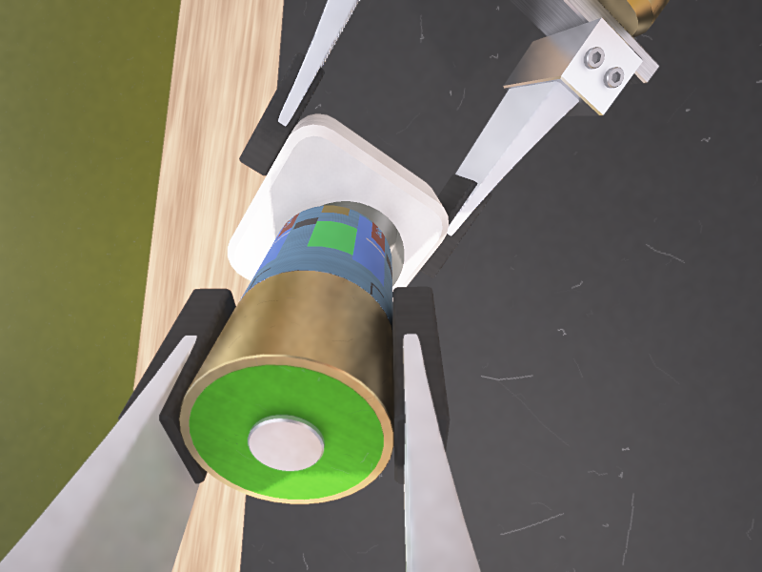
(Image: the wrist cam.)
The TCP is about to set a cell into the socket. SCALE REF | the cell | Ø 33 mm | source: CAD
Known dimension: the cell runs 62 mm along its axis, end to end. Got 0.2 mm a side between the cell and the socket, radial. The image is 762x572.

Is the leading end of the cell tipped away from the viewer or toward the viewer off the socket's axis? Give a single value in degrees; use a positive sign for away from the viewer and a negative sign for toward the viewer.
-0.7

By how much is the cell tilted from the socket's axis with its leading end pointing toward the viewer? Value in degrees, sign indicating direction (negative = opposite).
0.7

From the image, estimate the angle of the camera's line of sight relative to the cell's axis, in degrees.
27.6°

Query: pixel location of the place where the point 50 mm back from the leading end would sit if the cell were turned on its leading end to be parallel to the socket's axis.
(326, 387)

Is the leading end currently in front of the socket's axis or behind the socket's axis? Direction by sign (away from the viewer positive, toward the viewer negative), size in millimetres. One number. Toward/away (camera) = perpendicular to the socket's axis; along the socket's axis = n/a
0.3

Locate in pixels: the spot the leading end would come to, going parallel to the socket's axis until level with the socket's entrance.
(333, 259)

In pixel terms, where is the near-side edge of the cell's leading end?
(333, 205)

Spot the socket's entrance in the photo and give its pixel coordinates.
(345, 258)

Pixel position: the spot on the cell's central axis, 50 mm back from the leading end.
(300, 389)

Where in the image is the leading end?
(333, 261)

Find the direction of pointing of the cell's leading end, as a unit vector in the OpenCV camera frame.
[0.02, -0.50, 0.87]

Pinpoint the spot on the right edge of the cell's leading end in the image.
(391, 265)

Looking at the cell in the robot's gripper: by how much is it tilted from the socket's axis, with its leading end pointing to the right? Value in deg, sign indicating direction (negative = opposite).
5.3

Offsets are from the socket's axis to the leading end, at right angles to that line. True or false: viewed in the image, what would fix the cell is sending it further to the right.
True

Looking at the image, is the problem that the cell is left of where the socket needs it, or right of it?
It's left of it.
